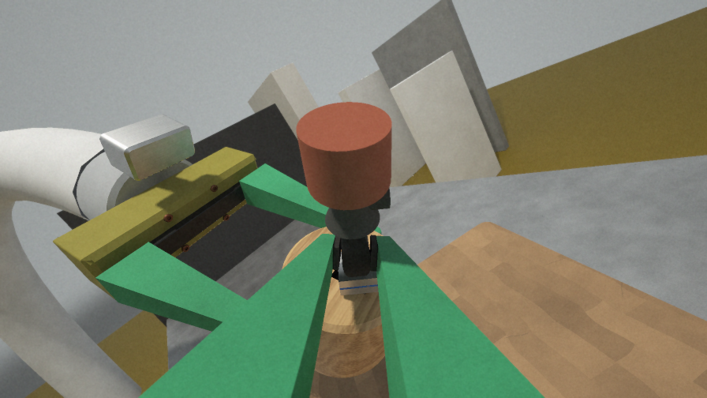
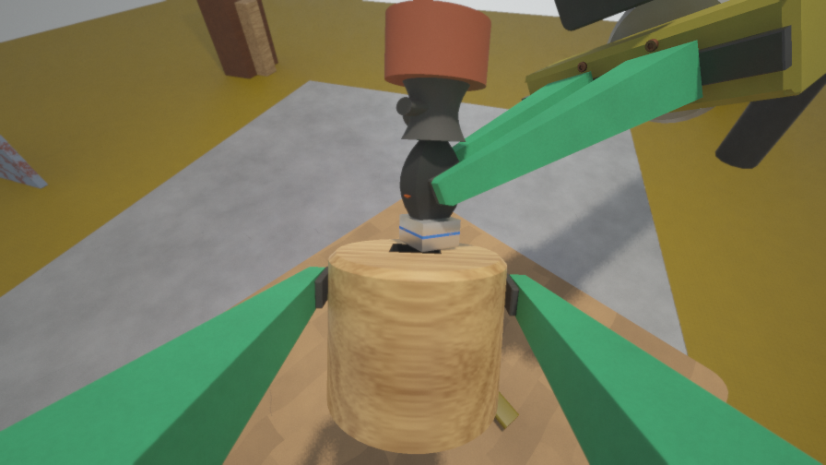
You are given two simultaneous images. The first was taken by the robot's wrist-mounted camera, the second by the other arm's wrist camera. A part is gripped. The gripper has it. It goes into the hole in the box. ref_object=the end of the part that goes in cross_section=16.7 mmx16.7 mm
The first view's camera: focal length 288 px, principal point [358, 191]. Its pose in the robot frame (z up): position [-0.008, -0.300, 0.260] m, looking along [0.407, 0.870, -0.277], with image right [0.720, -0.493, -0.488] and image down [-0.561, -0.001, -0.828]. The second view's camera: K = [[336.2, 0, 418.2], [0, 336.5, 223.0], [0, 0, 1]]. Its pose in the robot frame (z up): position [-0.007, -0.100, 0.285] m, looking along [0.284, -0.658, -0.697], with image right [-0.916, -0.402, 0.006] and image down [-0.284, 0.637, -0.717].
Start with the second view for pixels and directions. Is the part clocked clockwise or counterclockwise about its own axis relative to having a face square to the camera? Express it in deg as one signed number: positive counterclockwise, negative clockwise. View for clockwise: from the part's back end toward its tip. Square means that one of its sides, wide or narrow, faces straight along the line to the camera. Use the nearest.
35
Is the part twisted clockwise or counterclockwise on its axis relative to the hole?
counterclockwise
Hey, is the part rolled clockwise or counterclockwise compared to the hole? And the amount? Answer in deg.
33° counterclockwise
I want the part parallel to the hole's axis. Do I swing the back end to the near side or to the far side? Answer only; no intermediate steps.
far side
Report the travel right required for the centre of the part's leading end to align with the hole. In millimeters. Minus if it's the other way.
-4.8
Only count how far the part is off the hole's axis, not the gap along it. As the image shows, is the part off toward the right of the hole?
Yes
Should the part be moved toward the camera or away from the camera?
toward the camera
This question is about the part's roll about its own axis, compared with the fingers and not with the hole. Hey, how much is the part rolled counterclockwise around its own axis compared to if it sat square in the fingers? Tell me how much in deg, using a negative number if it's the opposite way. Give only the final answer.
6
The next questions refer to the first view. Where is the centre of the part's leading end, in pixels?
[358, 279]
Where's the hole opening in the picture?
[356, 270]
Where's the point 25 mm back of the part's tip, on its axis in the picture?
[354, 241]
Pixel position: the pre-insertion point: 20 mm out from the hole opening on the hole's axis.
[359, 243]
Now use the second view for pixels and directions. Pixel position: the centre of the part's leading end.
[428, 243]
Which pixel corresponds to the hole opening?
[415, 248]
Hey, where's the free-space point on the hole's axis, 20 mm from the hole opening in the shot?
[417, 195]
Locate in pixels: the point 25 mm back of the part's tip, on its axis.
[431, 178]
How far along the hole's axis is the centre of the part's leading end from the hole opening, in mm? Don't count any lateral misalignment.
1.5 mm
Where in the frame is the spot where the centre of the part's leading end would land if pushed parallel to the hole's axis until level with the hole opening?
[428, 247]
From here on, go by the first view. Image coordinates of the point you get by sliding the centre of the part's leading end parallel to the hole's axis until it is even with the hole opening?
[357, 280]
